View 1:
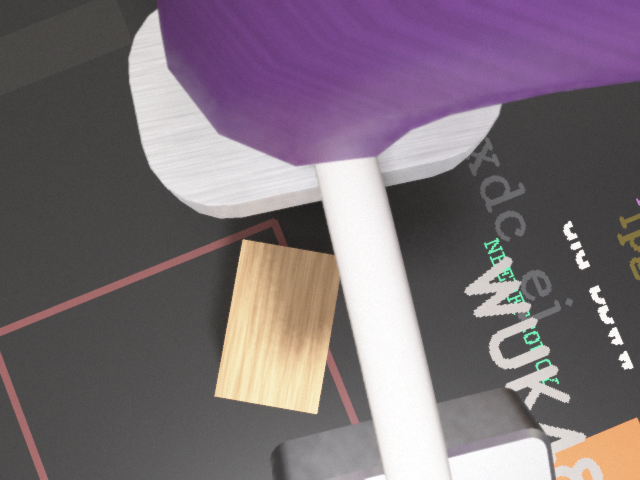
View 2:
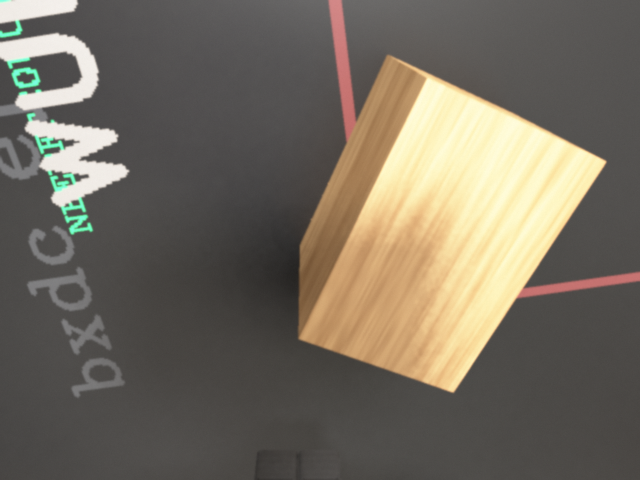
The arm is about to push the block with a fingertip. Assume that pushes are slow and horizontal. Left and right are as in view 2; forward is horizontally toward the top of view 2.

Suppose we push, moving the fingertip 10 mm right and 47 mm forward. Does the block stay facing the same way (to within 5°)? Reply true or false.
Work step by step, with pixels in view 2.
The push goes from (298, 466) to (344, 293).
In view 2, it goes mostly up.
The center of mass is at (418, 212). Projected to the push's height, it's at (432, 238).
The push's line passes left of the center of mass.
Pushing up, left of the center of mass, turns it clockwise.
Answer: false
